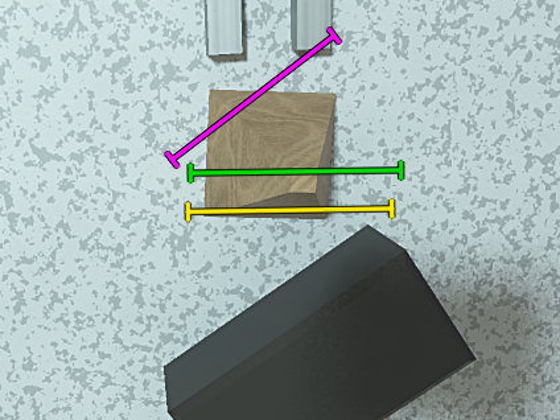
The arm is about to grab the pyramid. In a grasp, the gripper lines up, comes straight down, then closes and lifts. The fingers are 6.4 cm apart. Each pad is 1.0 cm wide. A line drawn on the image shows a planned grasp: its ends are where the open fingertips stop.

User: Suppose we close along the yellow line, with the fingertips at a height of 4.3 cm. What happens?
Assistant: It's held firmly, and lifts cleanly.
